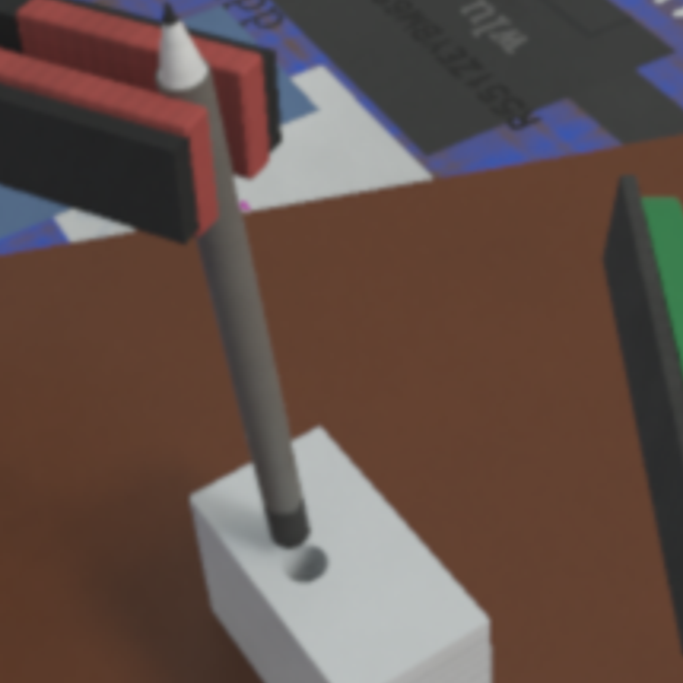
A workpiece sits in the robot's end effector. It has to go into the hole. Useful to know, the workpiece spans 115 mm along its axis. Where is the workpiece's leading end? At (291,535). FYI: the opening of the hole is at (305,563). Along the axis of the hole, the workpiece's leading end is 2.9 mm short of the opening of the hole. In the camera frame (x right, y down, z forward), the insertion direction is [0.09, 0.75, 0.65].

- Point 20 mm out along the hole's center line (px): (294,488)
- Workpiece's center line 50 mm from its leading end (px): (247,346)

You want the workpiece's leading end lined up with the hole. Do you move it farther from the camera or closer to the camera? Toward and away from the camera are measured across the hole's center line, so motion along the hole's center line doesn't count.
Closer

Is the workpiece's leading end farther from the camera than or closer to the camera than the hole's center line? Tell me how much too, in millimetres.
Farther, 4.1 mm
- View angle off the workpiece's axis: 35 deg

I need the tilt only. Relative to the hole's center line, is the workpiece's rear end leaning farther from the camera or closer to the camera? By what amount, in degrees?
Closer, 4 deg
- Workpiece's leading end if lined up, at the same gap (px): (303,553)

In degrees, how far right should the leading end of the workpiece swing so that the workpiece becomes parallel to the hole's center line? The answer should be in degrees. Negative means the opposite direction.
-3

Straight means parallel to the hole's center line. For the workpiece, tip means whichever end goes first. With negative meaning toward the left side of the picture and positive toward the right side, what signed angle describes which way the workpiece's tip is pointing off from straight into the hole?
+3°
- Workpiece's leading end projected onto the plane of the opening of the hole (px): (292,545)
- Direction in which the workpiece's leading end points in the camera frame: [0.14, 0.70, 0.70]
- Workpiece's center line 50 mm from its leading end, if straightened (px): (261,329)

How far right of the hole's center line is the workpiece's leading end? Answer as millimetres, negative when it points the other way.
-1.7

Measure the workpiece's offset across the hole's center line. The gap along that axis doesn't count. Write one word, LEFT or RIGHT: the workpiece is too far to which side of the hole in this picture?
LEFT
